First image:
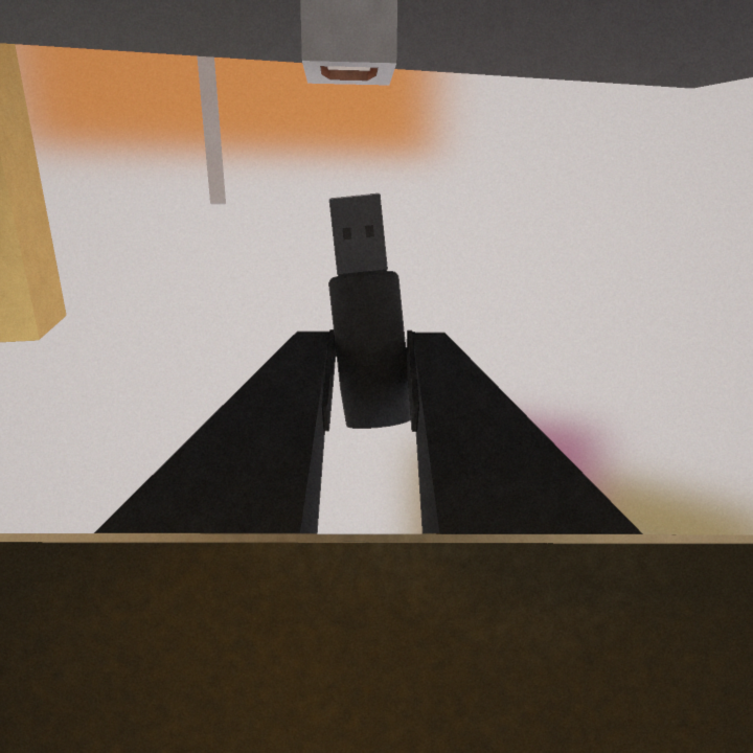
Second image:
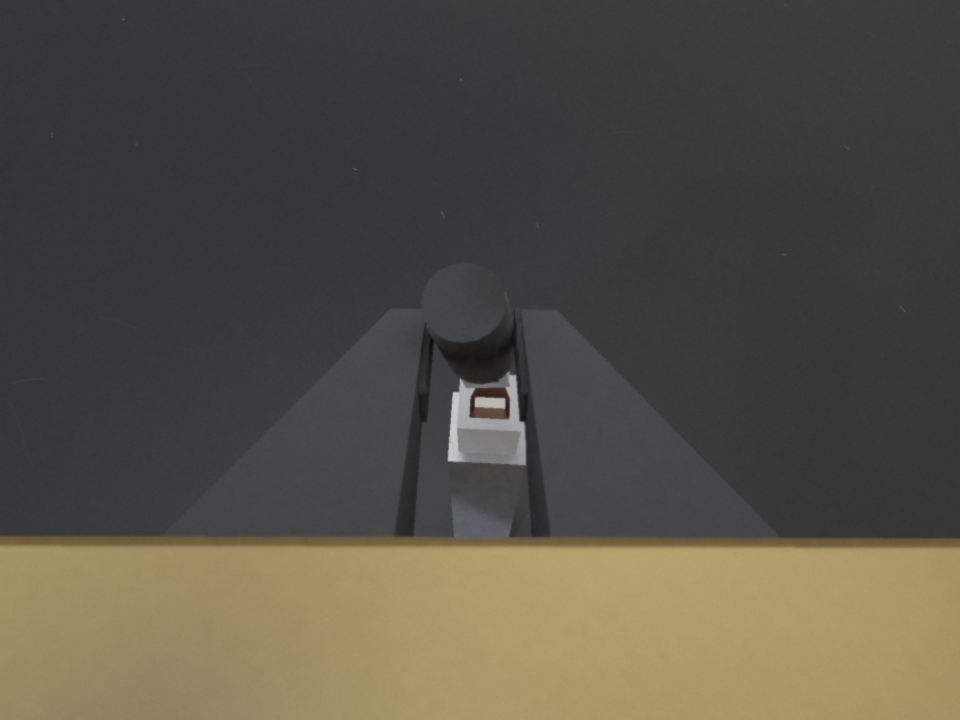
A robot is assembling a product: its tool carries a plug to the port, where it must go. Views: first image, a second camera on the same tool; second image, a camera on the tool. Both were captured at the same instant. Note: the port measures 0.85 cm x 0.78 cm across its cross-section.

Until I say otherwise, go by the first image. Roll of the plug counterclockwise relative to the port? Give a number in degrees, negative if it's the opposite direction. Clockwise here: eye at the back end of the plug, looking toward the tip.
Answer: +3
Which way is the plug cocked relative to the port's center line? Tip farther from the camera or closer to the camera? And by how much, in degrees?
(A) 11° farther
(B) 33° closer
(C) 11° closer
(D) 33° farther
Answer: A
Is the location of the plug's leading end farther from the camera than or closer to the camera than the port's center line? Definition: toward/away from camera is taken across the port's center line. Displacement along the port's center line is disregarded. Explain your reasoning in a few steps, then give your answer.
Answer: The first image: tip at (355, 200), port at (349, 73)
The second image: tip at (487, 368), port at (490, 401)
Let g be the gap along the axis, d the offset away from the first image's camera, and s the offset to the right in the first image
s ≈ 0.9 mm
In the first image it looks 17.8 mm out along the axis: 0.97 g + 0.23 d = 17.8
In the second image it looks 6.0 mm out along the axis: 0.37 g + 0.93 d - 0.04 s = 6.0
Solving: g = 18.6 mm, d = -0.9 mm
Answer: Closer
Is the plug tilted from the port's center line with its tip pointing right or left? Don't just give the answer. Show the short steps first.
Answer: Tip at (355, 200)
30 mm back along its center line: (374, 385)
If it were straight, that would be at (355, 379)
The difference has a component of 18.1 px right
At about 5.85 px/mm, that's 18.1 / 5.85 = 3.1 mm
Its back end leans asin(3.1 / 30) = 6° that way, so its tip points left
Answer: Left
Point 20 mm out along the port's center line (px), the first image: (349, 210)
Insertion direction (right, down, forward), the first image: [0.01, -0.96, -0.27]
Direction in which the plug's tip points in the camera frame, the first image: [-0.10, -0.99, -0.08]
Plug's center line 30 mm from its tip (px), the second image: (469, 317)
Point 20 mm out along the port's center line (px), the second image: (493, 360)
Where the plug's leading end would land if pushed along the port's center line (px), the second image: (485, 405)
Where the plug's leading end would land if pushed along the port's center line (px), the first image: (355, 72)
